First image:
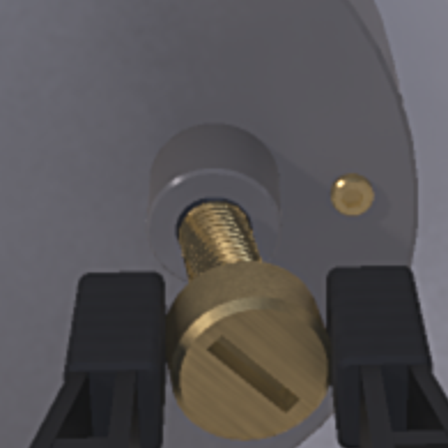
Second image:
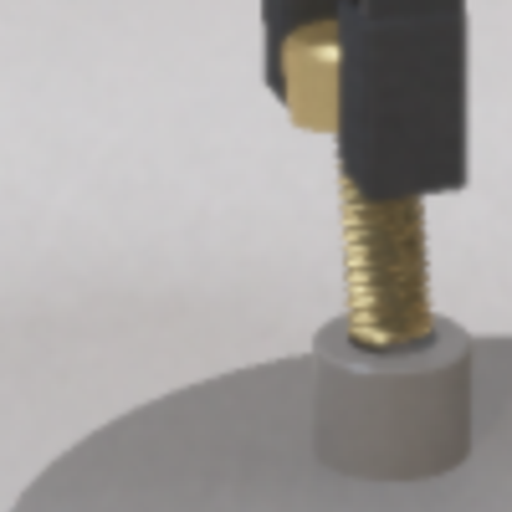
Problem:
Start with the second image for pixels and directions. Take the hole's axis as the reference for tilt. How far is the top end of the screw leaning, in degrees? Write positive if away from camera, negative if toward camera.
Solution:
+6.6°

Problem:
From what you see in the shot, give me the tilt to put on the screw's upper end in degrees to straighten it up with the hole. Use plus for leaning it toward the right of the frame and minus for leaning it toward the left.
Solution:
4.7°

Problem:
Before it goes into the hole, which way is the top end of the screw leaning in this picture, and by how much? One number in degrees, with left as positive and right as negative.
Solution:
4.7°

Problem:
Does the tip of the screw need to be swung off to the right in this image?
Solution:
No.
